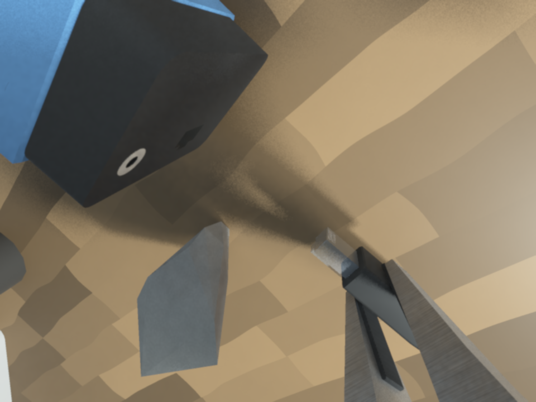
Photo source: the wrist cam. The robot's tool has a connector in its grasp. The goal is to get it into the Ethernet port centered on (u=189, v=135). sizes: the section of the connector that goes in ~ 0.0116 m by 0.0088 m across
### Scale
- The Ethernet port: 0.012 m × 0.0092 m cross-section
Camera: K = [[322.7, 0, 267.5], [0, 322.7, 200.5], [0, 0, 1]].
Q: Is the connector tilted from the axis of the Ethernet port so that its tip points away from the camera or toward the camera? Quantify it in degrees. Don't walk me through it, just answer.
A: Away, 1°
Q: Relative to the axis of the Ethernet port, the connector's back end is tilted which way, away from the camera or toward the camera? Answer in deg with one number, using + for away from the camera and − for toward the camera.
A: -1
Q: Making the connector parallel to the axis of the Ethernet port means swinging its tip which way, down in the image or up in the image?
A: Up
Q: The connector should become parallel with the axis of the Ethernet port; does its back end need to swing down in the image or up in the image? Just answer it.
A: Down
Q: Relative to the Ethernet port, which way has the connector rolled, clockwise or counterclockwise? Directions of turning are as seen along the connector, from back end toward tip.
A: Clockwise
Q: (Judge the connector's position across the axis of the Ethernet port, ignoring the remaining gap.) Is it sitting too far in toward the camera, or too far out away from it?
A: Too far out away from it
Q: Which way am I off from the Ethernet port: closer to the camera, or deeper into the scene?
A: Deeper into the scene.
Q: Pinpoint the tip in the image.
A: [320, 238]
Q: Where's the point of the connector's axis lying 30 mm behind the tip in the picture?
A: [382, 290]
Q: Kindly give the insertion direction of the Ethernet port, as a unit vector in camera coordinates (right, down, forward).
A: [-0.73, -0.68, -0.08]
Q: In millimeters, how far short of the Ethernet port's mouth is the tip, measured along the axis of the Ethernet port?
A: 56.5 mm
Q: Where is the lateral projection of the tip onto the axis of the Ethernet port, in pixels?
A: [317, 254]
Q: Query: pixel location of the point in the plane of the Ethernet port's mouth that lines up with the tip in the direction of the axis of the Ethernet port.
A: [204, 130]
